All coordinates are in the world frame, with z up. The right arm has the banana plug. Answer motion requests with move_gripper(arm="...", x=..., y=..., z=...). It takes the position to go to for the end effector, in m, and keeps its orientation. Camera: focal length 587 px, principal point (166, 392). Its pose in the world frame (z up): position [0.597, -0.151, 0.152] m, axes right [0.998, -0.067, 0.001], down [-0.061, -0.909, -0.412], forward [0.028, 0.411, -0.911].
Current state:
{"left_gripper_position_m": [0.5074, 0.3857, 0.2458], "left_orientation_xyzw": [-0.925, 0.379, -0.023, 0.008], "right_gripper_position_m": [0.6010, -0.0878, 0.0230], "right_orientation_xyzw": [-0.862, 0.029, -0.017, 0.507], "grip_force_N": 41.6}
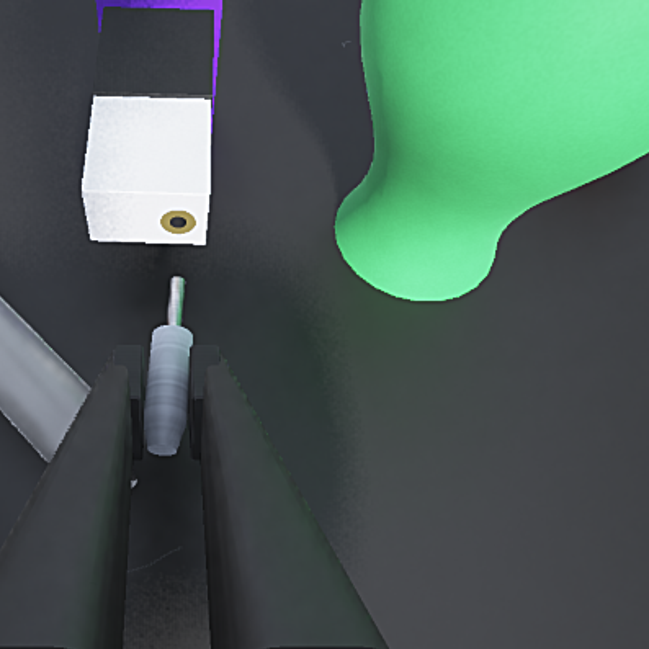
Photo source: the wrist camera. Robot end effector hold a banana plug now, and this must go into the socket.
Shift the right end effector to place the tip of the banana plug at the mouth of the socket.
move_gripper(arm="right", x=0.6013, y=-0.0804, z=0.0372)

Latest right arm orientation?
[-0.862, 0.029, -0.017, 0.507]

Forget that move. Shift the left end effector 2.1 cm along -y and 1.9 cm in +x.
move_gripper(arm="left", x=0.5264, y=0.3647, z=0.2458)
